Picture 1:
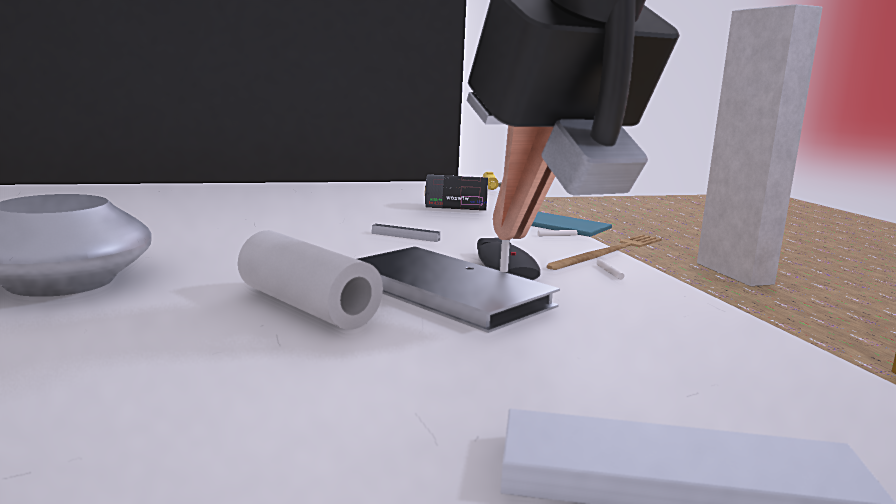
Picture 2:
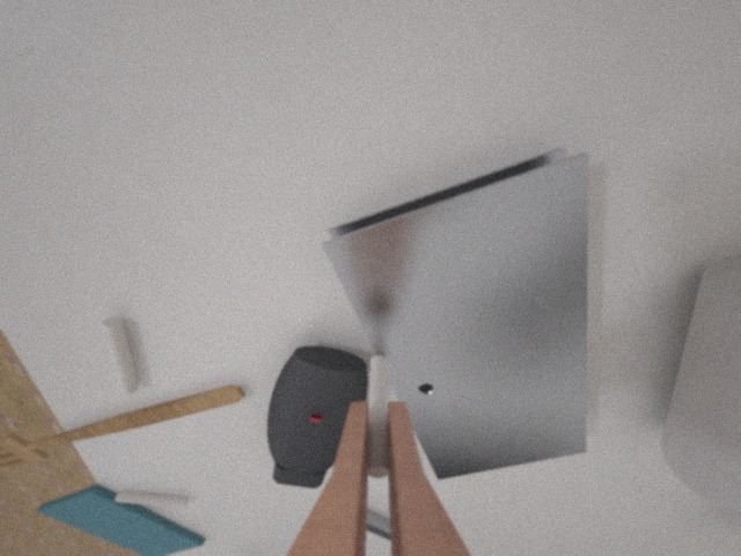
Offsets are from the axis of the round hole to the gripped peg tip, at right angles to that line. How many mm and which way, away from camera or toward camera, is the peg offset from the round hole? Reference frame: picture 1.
3.7 mm toward the camera.
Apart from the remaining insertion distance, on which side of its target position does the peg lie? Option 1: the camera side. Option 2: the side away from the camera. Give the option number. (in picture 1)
1
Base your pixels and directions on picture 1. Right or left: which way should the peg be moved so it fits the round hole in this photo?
left
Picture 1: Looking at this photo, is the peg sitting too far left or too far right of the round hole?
It's sitting too far right.
